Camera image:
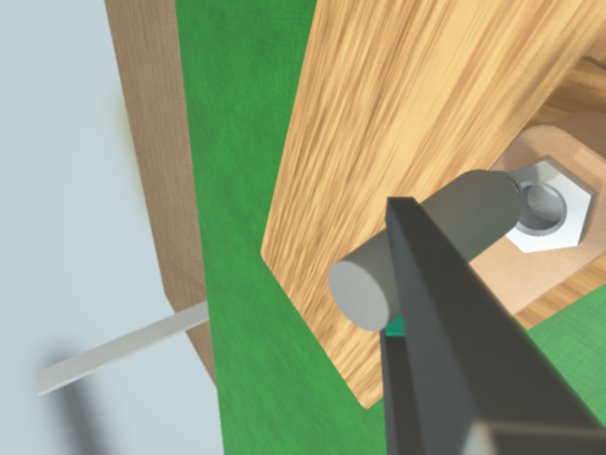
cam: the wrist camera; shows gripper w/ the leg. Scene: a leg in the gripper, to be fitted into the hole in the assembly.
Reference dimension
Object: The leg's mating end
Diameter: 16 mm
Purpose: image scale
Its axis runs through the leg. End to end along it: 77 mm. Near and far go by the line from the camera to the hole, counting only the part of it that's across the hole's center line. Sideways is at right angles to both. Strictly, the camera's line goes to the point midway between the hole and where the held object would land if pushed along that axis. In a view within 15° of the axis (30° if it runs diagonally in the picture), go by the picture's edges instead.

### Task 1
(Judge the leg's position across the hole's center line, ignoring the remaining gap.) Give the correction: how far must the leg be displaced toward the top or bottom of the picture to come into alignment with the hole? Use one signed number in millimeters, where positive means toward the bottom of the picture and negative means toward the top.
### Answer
+10.7 mm
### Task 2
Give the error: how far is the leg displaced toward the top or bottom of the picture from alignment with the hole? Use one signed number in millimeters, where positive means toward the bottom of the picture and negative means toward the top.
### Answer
-10.7 mm
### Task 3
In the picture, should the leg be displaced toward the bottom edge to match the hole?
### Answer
Yes
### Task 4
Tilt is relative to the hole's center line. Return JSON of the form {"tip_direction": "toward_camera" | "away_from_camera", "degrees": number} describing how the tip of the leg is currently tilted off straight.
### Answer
{"tip_direction": "away_from_camera", "degrees": 2}
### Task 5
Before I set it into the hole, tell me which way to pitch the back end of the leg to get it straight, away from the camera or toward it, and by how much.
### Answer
Away from the camera by 2°
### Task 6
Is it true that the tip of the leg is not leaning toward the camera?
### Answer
Yes
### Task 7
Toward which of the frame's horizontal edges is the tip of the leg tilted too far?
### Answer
Toward the top edge
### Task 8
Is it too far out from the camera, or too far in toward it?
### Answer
Too far out from the camera, 3.5 mm.
